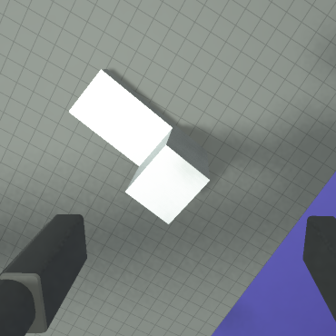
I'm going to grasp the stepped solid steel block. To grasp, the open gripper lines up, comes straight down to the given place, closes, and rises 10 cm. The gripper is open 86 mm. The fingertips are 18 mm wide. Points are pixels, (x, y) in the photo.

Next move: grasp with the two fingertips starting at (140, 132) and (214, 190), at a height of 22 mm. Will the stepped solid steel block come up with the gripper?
Yes
